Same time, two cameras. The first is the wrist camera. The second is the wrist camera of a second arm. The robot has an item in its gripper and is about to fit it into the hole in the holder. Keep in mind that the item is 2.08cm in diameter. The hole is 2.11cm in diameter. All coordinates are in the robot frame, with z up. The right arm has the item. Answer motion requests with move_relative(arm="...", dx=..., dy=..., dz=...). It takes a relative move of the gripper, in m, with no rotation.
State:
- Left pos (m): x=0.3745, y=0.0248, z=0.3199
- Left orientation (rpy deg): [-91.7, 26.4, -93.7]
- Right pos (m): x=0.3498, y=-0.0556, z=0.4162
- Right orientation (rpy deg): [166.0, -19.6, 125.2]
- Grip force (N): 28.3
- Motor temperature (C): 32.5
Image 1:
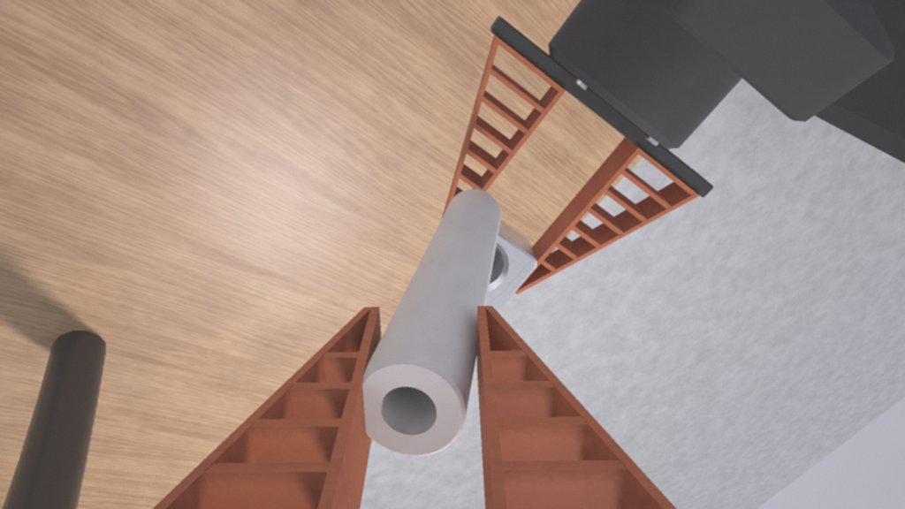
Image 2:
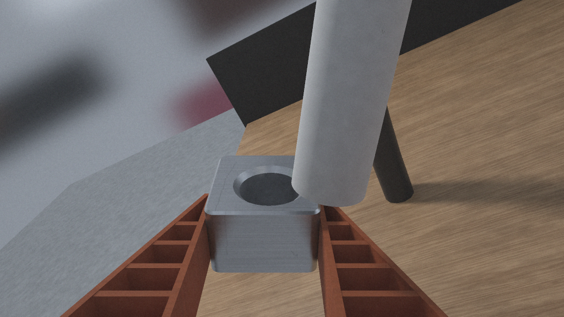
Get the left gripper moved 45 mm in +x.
move_relative(arm="left", dx=0.0450, dy=0.0000, dz=0.0000)
